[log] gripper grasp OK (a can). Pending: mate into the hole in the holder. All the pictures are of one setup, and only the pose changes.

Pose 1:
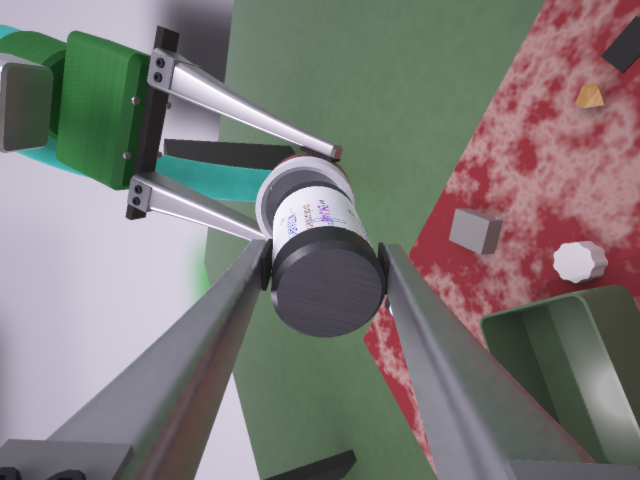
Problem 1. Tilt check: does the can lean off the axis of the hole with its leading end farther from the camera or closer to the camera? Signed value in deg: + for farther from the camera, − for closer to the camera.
-5
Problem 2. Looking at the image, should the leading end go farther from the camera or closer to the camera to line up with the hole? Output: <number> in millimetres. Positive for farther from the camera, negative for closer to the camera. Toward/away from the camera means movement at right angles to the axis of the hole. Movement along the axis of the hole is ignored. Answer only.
-1
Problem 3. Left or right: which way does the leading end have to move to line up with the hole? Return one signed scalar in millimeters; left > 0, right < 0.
+5
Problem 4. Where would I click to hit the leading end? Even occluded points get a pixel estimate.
(314, 218)

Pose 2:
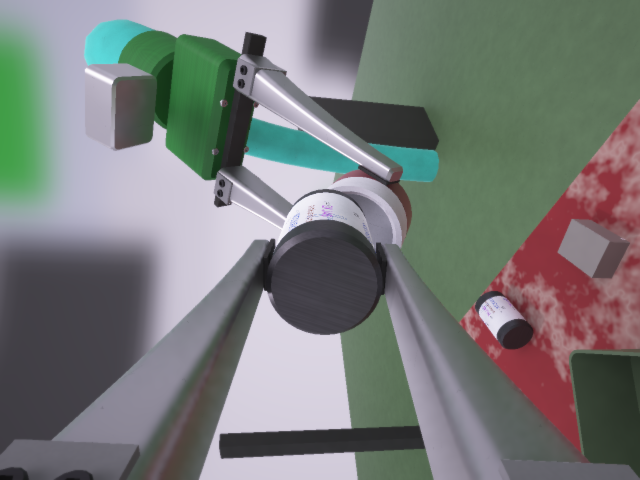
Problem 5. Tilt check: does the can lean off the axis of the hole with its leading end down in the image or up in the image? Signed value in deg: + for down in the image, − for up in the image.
+6
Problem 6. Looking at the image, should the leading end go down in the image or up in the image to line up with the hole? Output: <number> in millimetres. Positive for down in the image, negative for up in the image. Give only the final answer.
+5
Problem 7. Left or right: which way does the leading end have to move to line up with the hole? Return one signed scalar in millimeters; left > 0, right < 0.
-11
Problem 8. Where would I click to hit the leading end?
(326, 227)

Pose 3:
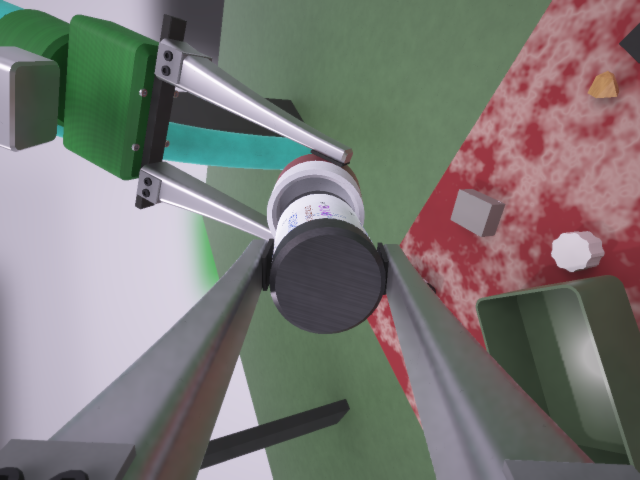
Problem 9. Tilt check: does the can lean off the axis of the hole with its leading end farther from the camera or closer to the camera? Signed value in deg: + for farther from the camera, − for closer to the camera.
+9
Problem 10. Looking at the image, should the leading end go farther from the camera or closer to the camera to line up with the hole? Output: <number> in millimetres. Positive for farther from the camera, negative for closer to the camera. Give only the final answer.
-2
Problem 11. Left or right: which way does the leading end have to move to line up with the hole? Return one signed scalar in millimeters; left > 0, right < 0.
+2
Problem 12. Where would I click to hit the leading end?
(317, 229)

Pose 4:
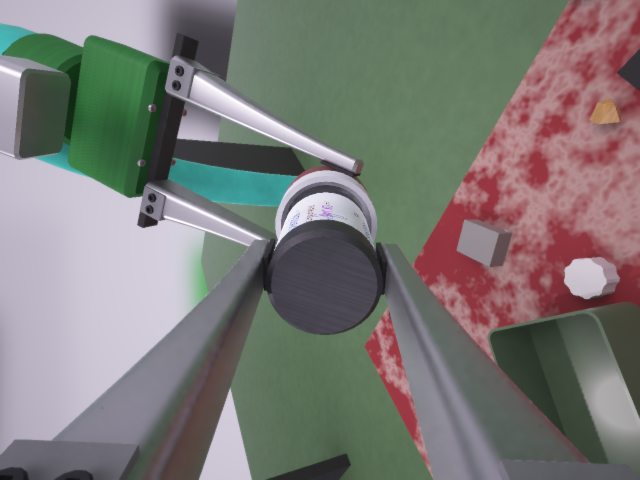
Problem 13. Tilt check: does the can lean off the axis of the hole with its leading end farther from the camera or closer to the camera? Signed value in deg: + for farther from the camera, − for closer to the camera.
0
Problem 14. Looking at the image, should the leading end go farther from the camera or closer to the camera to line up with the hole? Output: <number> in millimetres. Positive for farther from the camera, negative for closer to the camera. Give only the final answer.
0
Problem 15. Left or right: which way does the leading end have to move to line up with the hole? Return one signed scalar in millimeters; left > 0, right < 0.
0
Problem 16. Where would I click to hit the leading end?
(326, 227)

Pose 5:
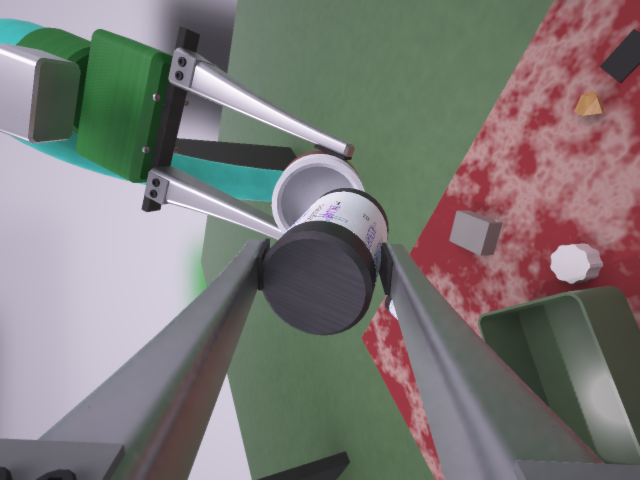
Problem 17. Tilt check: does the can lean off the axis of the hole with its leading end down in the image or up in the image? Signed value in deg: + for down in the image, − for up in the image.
-2
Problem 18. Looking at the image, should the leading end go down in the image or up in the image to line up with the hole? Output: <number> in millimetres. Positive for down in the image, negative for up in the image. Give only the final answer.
-5
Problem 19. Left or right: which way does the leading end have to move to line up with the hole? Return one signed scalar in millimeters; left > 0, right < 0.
+15
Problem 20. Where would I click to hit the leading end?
(348, 226)

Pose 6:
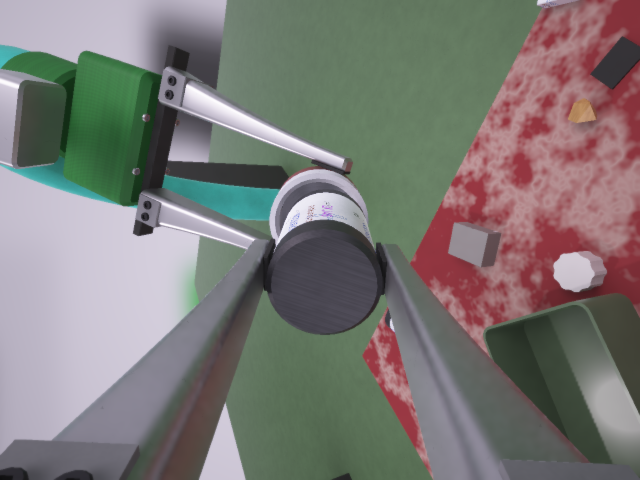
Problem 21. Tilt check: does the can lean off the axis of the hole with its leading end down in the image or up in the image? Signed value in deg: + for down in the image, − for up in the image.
-3
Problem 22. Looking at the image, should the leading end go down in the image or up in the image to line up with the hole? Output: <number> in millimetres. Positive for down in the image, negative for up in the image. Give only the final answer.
0
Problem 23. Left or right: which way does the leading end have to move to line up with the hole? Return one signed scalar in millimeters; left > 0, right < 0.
+3
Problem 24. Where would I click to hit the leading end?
(326, 227)

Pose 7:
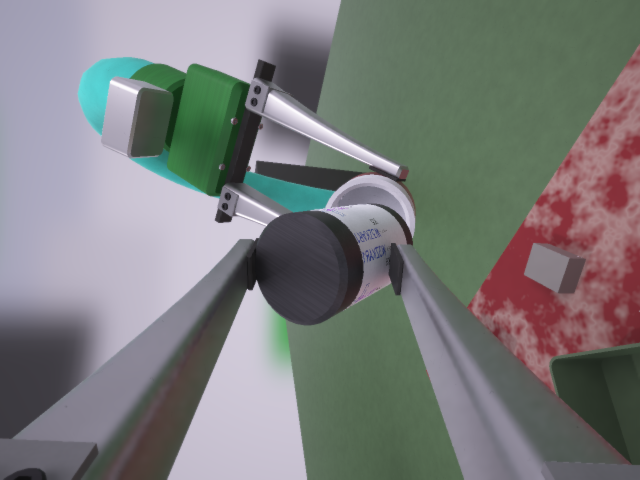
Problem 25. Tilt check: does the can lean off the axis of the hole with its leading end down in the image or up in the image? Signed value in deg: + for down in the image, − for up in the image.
+6
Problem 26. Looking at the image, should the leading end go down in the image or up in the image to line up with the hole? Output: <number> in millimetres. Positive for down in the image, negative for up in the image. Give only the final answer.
-3
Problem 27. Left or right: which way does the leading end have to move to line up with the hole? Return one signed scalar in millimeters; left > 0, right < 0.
+7
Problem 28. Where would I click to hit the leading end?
(374, 244)

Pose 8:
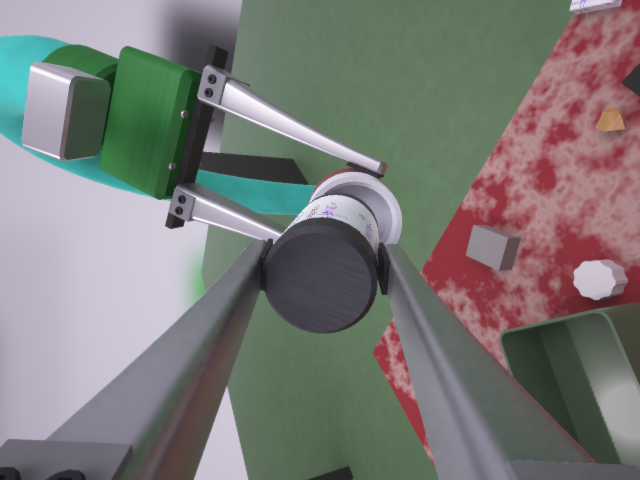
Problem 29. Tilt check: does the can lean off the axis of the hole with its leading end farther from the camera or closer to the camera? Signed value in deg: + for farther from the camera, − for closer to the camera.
+2
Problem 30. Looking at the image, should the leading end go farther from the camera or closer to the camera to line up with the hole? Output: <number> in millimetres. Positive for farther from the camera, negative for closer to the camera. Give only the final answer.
+1
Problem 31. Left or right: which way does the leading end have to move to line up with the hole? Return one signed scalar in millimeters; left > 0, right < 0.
-8
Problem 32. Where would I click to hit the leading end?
(338, 231)
